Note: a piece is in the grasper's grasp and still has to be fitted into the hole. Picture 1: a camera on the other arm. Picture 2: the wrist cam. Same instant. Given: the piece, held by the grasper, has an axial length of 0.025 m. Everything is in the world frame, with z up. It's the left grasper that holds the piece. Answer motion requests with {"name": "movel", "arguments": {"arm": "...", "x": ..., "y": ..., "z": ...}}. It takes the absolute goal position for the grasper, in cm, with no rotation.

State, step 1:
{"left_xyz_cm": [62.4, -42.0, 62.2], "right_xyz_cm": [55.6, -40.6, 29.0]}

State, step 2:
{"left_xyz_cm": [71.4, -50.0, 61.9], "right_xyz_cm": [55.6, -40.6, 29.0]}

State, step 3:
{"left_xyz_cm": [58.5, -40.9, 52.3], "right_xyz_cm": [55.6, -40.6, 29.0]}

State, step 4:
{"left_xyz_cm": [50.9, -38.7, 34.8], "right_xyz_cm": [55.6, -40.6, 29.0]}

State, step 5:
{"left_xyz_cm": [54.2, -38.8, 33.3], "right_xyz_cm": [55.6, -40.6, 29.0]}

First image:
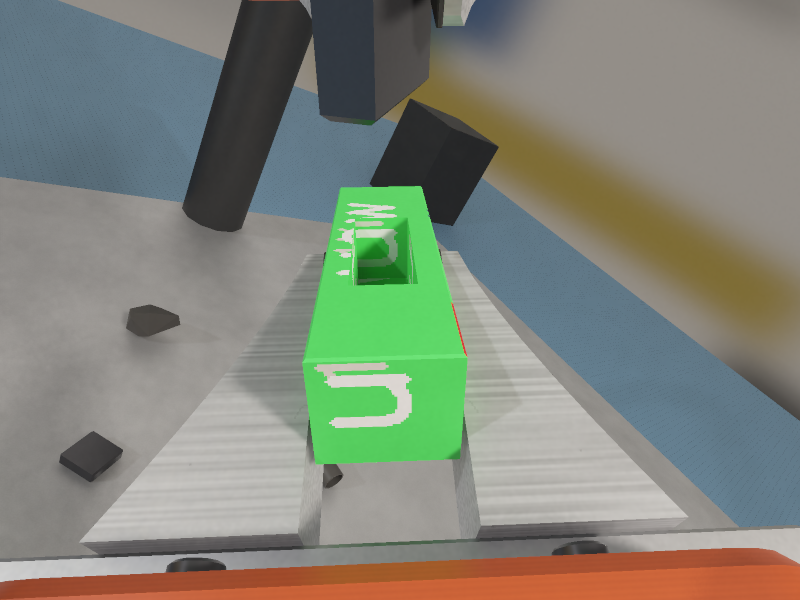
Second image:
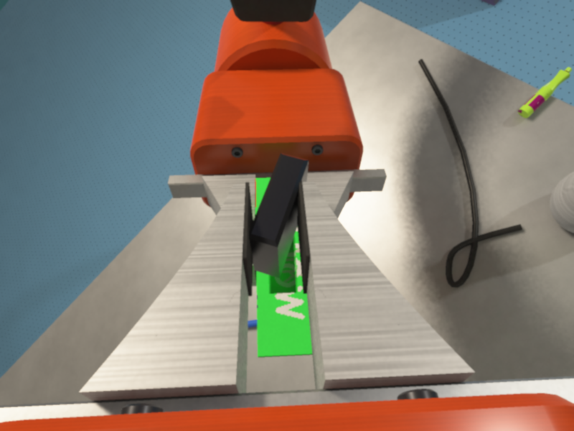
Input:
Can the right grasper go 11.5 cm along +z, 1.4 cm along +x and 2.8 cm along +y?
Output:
{"name": "movel", "arguments": {"arm": "right", "x": 57.0, "y": -37.8, "z": 40.5}}
